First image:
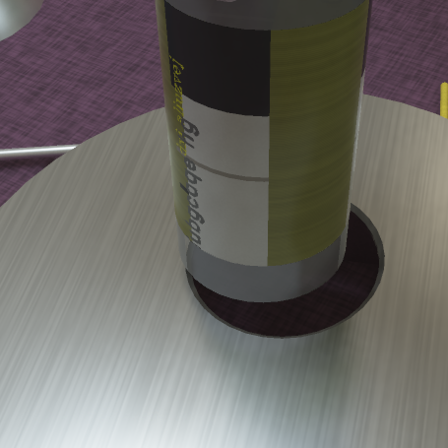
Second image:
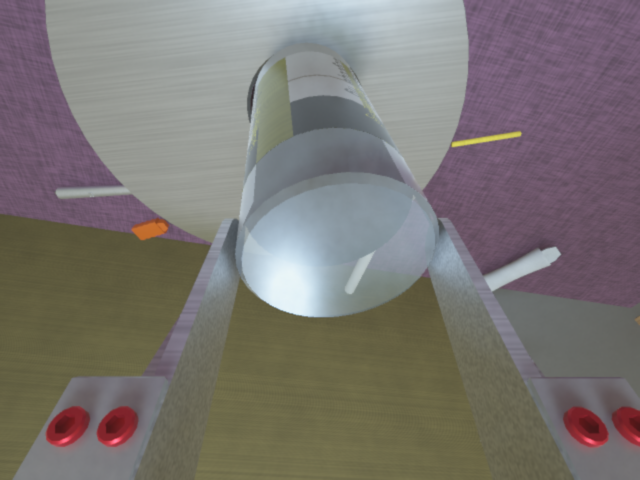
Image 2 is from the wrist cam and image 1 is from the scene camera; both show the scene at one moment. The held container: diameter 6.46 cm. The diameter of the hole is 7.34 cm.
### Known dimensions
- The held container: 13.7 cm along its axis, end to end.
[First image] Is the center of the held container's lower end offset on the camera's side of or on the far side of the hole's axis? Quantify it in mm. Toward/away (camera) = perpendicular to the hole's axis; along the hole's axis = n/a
far side, 3.9 mm
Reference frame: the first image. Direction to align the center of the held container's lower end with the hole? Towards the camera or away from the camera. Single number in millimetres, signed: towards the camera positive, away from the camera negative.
3.9
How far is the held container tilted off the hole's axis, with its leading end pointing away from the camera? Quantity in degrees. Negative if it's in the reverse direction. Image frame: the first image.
-5
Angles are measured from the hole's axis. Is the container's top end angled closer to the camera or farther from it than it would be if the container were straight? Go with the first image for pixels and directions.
It's angled farther from the camera.
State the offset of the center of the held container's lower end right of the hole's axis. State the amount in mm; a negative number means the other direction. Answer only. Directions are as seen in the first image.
-8.3
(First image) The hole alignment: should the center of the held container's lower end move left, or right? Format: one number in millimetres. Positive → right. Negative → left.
8.3
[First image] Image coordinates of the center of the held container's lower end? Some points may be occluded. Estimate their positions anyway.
(262, 244)
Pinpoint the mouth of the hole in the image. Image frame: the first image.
(284, 256)
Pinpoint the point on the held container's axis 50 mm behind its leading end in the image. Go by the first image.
(262, 139)
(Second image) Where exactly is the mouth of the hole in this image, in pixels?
(306, 113)
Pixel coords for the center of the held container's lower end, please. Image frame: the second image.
(306, 101)
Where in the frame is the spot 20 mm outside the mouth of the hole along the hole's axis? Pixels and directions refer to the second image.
(305, 126)
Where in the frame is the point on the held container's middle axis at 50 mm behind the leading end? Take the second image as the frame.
(314, 137)
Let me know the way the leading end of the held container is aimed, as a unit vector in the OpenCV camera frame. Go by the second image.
[-0.11, -0.69, 0.71]
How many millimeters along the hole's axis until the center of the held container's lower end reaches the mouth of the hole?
3.5 mm
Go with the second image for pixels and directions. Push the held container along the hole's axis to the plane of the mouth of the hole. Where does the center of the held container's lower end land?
(307, 99)
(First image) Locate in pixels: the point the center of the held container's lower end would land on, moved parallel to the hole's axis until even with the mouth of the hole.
(262, 250)
